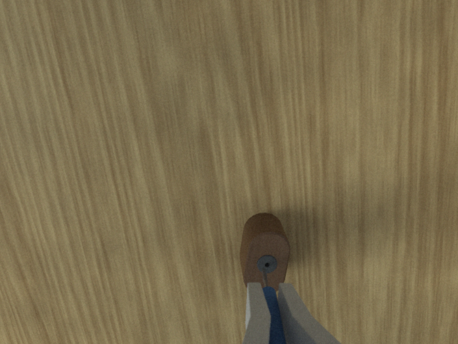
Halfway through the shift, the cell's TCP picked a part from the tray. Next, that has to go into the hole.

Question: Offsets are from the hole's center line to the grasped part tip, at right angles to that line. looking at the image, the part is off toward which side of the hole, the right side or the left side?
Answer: the left side

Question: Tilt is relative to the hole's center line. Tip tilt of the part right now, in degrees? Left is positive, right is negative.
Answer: -3°
